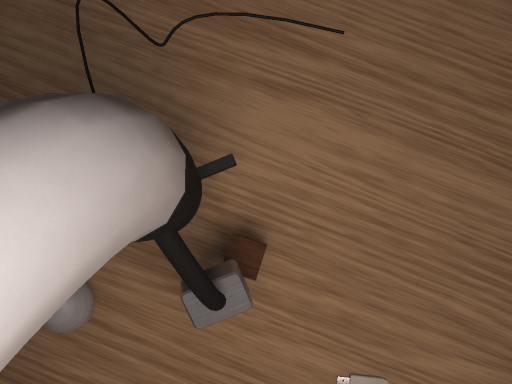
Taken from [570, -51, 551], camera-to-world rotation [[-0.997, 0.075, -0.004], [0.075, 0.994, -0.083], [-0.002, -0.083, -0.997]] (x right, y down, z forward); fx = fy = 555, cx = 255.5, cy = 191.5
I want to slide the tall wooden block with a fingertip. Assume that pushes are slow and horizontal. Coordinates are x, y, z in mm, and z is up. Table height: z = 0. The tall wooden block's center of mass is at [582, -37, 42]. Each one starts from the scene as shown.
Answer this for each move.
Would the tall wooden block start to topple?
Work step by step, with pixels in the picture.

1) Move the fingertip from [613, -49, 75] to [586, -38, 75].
Center of mass: [245, 255]
Path: [207, 244] to [240, 255]
The push is 75 mm up, and the edge of the base is 15 mm past the center of mass.
Tipping takes table friction over about 0.2, and most tables have more.
Answer: Yes

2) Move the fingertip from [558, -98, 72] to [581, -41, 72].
Center of mass: [245, 255]
Path: [267, 183] to [245, 250]
The push is 72 mm up, and the edge of the base is 16 mm past the center of mass.
Tipping takes table friction over about 0.2, and most tables have more.
Answer: Yes
